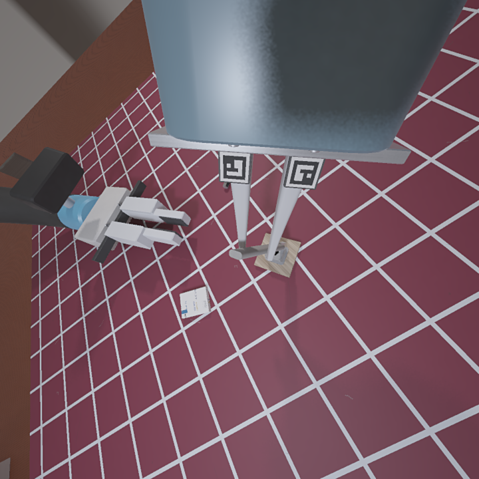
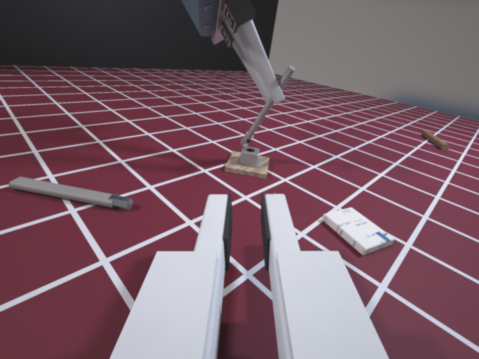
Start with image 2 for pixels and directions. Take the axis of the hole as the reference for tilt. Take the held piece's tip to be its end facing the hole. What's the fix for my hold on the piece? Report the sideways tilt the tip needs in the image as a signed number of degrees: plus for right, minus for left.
21°
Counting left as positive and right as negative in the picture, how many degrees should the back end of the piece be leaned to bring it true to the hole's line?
21°
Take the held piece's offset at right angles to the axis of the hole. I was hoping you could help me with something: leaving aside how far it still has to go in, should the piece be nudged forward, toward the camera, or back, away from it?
forward
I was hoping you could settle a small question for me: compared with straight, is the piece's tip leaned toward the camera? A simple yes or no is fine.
No
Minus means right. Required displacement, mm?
-8 mm
